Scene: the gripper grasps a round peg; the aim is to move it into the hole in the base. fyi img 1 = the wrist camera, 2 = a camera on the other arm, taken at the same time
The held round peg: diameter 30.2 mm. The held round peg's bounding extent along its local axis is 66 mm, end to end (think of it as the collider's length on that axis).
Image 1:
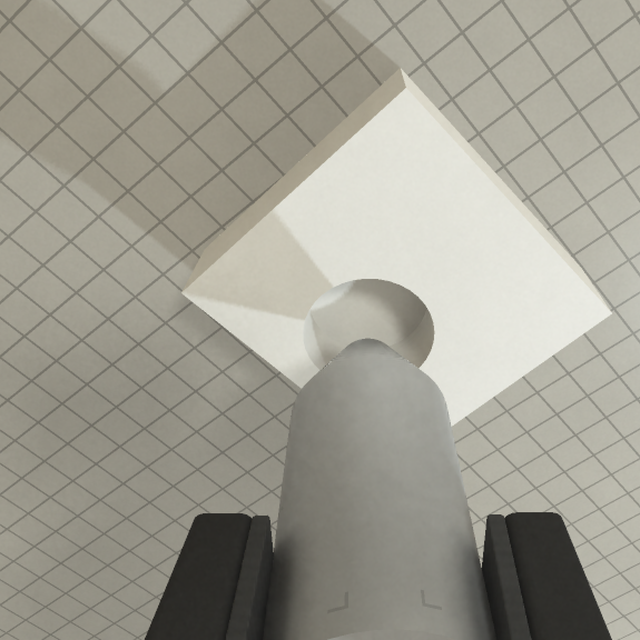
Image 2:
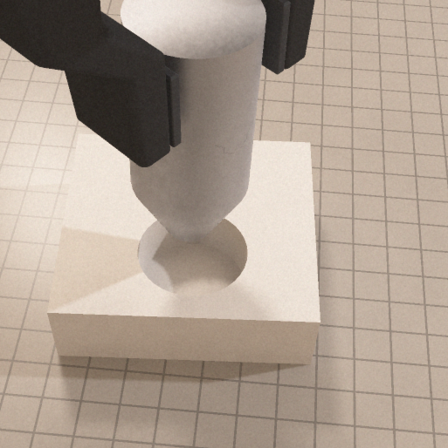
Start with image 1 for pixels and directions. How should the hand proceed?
Move the round peg 1.0 mm further from the camera. Then push it straight in.
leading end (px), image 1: (367, 361)
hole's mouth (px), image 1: (368, 335)
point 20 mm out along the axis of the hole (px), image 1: (369, 392)
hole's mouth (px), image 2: (192, 251)
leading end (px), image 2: (189, 224)
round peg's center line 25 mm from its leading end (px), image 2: (190, 157)
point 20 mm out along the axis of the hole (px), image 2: (192, 203)
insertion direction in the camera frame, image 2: [-0.03, 0.57, 0.82]
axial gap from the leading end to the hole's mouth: 11.0 mm
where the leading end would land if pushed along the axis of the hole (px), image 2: (189, 250)
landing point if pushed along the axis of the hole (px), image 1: (367, 332)
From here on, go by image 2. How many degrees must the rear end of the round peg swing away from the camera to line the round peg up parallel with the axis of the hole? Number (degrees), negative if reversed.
-1
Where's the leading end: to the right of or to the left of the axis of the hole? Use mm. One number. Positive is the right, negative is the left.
-1.0
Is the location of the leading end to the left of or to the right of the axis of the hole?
left
